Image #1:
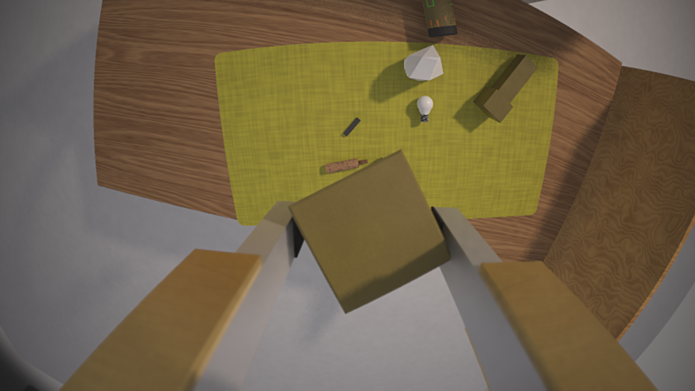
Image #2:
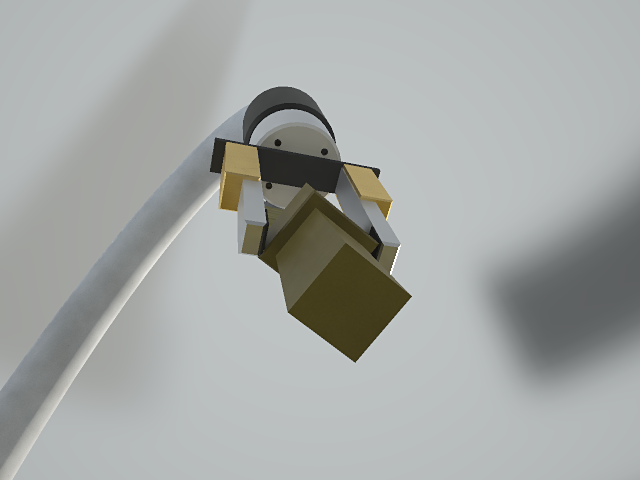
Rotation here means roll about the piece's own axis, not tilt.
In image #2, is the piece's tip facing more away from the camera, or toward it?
toward
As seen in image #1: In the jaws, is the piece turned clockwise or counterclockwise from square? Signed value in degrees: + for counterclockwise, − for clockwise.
29
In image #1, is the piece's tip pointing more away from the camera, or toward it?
away
